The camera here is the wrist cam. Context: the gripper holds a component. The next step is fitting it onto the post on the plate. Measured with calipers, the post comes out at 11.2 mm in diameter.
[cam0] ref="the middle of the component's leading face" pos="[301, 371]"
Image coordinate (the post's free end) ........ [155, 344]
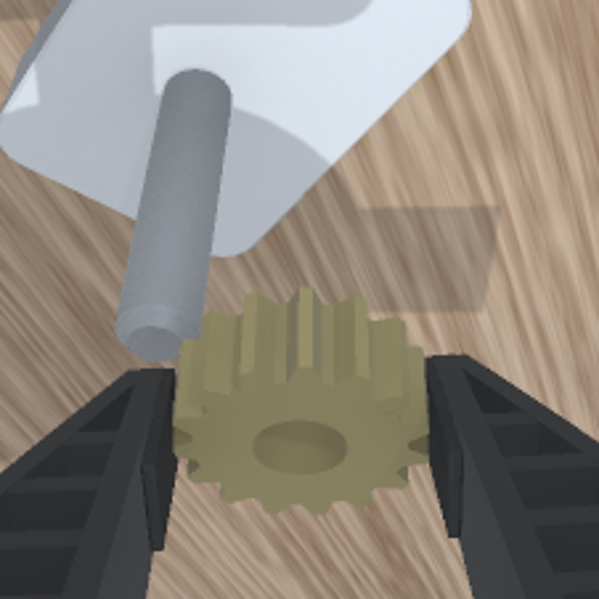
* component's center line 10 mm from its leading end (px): [300, 436]
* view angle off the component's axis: 52°
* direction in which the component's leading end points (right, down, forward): [0.04, -0.81, 0.59]
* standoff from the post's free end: 3.7 mm
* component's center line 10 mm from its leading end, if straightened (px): [297, 435]
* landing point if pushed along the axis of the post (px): [302, 348]

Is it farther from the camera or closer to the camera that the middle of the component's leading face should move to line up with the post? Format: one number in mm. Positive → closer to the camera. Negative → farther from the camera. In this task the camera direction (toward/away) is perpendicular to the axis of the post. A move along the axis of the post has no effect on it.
-2.5

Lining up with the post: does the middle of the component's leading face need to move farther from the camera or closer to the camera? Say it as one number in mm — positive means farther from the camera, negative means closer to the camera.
2.5

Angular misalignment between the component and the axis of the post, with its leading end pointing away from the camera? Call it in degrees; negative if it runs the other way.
0
